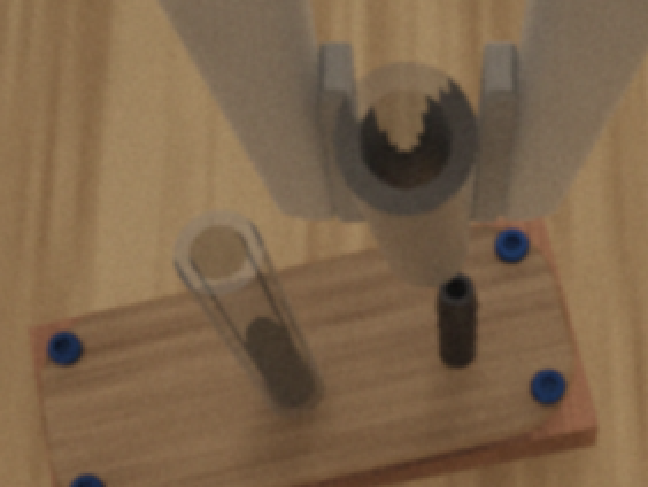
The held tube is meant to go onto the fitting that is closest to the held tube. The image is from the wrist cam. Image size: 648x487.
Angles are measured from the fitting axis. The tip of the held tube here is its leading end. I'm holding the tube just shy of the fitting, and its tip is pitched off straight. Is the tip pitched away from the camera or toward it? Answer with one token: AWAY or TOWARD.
AWAY

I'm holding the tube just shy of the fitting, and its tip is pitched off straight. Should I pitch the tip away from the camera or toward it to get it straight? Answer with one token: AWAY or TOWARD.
TOWARD

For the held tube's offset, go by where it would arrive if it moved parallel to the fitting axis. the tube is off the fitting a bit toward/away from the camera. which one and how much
toward, 1.1 mm

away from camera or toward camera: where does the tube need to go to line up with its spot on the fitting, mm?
away from camera, 1.1 mm

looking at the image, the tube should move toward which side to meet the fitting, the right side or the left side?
the right side

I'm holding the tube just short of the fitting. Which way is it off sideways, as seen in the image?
Left.

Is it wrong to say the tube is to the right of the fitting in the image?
Yes
